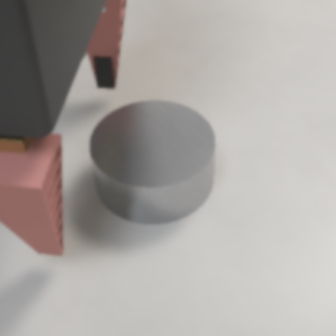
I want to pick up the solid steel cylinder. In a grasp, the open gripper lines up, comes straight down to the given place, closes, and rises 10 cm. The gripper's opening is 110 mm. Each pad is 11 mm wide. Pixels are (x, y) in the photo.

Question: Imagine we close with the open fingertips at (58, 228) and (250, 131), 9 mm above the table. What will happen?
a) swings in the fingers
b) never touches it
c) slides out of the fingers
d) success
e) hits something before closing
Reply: d
